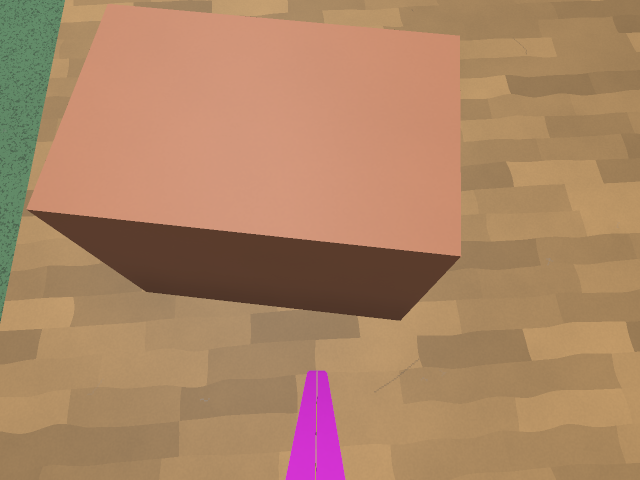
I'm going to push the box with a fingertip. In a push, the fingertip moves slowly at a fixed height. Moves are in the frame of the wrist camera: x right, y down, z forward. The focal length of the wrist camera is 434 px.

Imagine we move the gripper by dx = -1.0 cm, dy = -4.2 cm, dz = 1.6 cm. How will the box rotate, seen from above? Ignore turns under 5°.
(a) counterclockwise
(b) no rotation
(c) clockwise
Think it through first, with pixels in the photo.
The push goes from (317, 377) to (280, 203).
In the photo, it goes mostly up.
The center of mass is at (275, 186). Projected to the push's height, it's at (268, 147).
The push's line passes through the center of mass.
Pushing up, through the center of mass, slides it with almost no turn.
Answer: b

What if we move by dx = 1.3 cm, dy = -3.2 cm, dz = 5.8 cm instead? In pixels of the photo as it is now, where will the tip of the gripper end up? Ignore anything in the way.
(354, 237)

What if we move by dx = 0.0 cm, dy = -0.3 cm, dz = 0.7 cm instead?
(317, 355)

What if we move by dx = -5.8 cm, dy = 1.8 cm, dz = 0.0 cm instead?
(66, 456)

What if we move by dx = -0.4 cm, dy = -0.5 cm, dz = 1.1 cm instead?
(299, 342)
